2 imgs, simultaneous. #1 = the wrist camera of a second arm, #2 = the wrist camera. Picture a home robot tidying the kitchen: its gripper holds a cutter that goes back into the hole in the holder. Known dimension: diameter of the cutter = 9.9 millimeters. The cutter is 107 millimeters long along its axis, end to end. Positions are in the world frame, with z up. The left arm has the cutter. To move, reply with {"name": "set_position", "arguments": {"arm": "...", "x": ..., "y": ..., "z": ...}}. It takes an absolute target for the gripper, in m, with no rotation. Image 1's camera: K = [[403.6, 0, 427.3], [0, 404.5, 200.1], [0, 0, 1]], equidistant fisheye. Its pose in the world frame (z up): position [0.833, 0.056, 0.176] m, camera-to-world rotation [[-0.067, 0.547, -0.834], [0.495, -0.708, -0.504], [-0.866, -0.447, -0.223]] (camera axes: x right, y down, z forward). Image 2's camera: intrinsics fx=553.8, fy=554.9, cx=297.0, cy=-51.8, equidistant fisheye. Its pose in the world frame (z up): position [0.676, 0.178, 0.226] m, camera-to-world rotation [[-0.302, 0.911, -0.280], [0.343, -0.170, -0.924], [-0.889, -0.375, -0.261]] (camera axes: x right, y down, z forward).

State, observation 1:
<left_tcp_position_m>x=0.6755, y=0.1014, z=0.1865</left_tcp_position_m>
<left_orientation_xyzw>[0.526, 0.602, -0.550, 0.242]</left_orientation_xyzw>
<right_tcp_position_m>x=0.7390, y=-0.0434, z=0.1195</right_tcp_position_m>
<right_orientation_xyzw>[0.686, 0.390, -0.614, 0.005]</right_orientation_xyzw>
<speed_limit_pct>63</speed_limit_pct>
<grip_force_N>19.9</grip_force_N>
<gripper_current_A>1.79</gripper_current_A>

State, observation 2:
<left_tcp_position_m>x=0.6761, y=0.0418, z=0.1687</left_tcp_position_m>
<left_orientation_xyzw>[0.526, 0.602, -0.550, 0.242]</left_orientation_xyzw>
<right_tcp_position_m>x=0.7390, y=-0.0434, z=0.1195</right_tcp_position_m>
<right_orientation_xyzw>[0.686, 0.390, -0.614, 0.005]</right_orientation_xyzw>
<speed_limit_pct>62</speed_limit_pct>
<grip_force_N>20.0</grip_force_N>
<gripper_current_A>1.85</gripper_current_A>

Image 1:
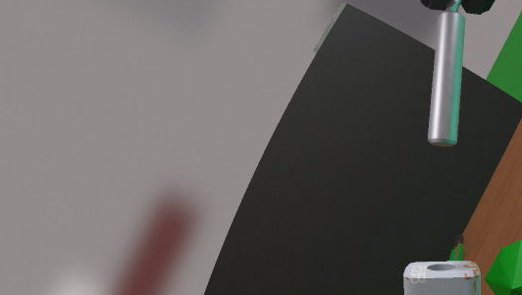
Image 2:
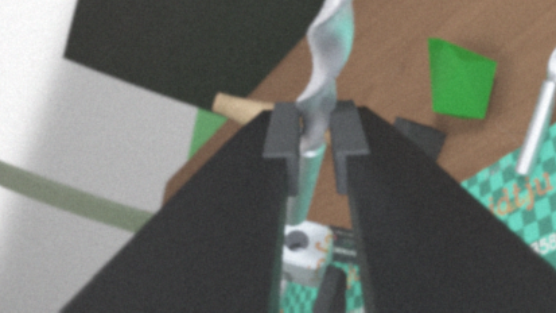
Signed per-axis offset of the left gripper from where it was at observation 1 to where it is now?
x=0.0006, y=-0.0596, z=-0.0178
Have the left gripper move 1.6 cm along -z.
{"name": "set_position", "arguments": {"arm": "left", "x": 0.6761, "y": 0.0418, "z": 0.1527}}
